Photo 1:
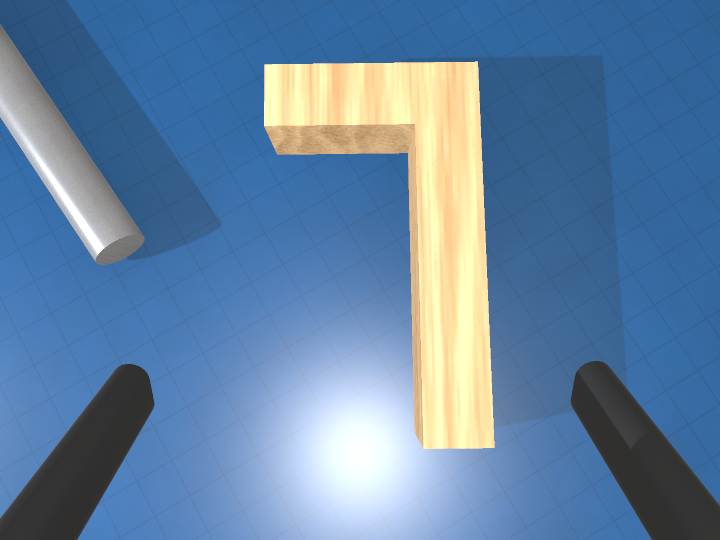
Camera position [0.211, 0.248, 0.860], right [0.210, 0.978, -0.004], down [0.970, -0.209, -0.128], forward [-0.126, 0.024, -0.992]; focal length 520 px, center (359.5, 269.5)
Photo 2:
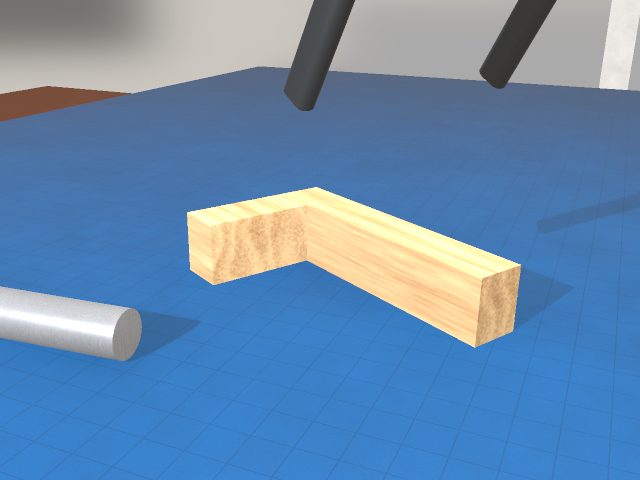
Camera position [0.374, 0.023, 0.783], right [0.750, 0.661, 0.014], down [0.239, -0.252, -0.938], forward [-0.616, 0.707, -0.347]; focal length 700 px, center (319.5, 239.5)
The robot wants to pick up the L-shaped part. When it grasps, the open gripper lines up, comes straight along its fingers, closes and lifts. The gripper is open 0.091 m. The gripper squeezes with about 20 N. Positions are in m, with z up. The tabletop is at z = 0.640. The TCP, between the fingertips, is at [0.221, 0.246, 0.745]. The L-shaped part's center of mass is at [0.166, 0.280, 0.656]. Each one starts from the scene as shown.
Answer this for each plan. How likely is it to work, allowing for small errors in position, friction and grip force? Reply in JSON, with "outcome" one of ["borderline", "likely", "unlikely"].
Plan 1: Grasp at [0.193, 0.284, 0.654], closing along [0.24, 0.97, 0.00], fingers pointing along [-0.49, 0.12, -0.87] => {"outcome": "likely"}
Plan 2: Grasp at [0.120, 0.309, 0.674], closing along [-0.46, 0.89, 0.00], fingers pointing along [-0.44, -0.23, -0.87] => {"outcome": "unlikely"}
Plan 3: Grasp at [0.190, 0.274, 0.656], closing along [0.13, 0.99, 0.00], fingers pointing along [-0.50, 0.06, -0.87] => {"outcome": "likely"}
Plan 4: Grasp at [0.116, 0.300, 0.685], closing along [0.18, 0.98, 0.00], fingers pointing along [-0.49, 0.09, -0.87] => {"outcome": "unlikely"}
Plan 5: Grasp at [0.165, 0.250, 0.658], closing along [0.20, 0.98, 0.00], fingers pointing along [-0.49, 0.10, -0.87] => {"outcome": "unlikely"}
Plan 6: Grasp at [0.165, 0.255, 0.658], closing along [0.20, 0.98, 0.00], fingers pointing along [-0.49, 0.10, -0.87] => {"outcome": "unlikely"}
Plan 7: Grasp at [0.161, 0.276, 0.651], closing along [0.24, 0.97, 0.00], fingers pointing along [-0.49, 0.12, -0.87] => {"outcome": "likely"}
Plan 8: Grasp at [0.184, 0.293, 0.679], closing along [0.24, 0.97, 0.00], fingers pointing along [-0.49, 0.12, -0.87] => {"outcome": "unlikely"}
